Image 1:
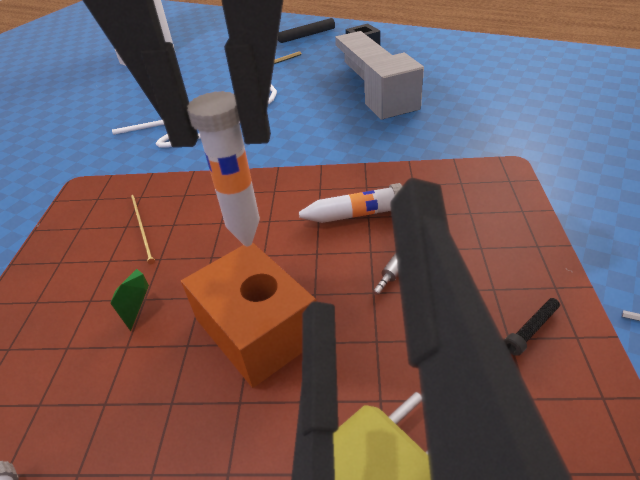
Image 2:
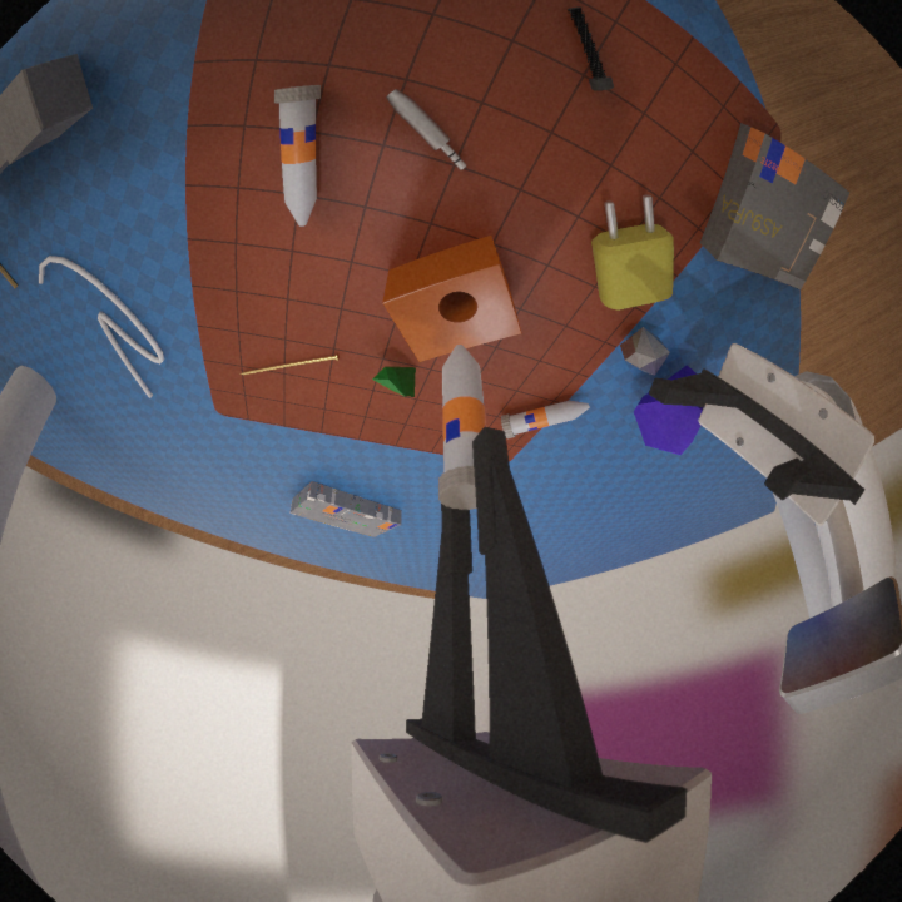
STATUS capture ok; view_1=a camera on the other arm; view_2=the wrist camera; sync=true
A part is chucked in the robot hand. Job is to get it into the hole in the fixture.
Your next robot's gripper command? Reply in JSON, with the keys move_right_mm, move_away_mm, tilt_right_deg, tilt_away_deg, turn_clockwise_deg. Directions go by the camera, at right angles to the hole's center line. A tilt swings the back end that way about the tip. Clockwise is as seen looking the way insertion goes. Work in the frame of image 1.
{"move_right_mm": 0.1, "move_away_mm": -0.6, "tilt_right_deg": 0, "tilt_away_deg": 0, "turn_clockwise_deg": 0}
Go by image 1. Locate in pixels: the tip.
(247, 243)
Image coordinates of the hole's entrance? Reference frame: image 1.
(258, 287)
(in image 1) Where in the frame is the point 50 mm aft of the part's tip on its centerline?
(222, 138)
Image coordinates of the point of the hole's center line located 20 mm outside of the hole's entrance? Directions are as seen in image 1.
(251, 256)
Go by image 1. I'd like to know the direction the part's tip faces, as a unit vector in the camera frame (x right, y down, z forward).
[0.08, 0.72, 0.69]
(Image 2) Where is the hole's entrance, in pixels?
(458, 307)
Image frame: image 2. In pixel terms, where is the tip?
(459, 347)
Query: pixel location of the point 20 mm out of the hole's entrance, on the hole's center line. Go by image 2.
(460, 336)
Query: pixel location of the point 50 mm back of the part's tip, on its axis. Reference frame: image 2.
(466, 458)
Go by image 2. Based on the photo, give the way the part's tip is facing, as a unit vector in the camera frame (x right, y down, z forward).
[-0.01, -0.84, 0.54]
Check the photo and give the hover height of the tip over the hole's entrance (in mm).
26.9 mm
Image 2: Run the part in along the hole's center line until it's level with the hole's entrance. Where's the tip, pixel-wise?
(456, 307)
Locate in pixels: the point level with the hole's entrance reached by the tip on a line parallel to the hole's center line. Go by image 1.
(258, 286)
